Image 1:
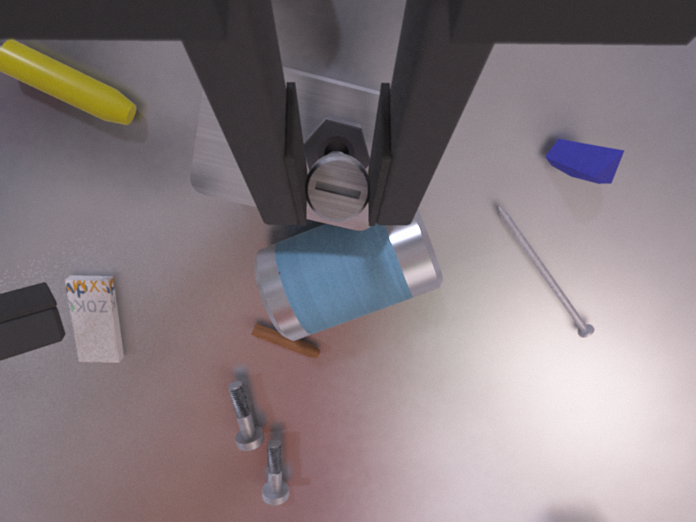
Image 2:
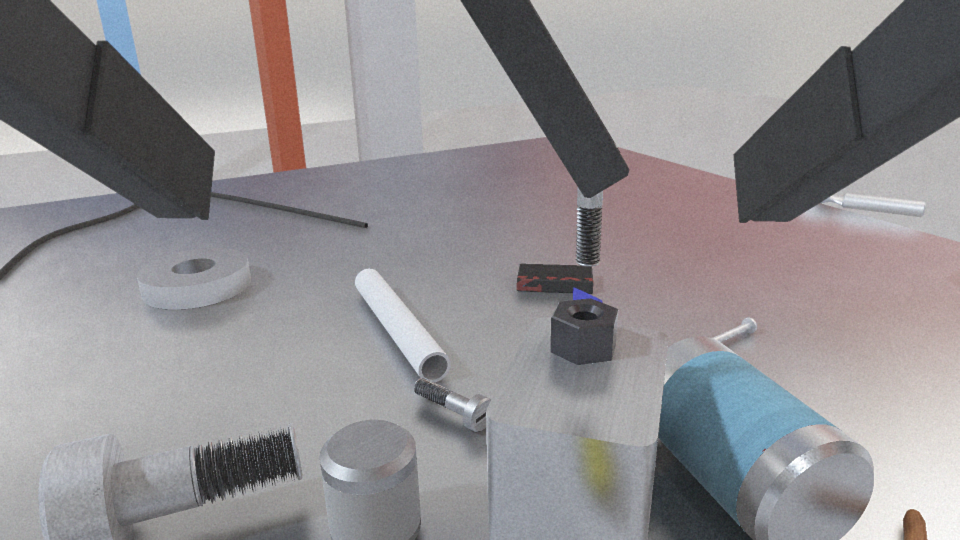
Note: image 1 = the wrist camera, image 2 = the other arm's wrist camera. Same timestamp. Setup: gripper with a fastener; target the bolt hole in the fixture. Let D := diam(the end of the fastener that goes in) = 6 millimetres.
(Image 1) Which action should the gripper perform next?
It's lined up and straight, so push it straight in.

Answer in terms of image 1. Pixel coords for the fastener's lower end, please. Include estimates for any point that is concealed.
(336,164)

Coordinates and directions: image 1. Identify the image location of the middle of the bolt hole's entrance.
(336,155)

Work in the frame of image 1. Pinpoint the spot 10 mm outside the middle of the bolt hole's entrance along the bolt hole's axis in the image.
(336,161)

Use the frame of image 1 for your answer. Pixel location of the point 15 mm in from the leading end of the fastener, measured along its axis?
(337,176)

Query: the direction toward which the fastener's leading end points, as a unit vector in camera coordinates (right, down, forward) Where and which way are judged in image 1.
[-0.02, -0.34, 0.94]

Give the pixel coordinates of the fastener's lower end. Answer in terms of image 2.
(587,262)

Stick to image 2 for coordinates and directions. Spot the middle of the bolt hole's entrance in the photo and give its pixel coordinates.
(585,311)

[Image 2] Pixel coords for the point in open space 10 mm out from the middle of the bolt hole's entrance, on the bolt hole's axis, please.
(586,274)

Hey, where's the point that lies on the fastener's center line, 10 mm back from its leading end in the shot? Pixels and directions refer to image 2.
(589,222)

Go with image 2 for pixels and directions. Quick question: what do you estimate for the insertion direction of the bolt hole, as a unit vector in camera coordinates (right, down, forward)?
[0.02, 0.92, 0.39]

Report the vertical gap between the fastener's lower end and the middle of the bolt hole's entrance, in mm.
13.2

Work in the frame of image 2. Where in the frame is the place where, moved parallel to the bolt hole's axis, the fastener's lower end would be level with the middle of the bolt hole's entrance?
(585,311)

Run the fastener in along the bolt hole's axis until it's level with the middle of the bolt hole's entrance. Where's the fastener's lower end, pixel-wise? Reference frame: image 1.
(336,155)
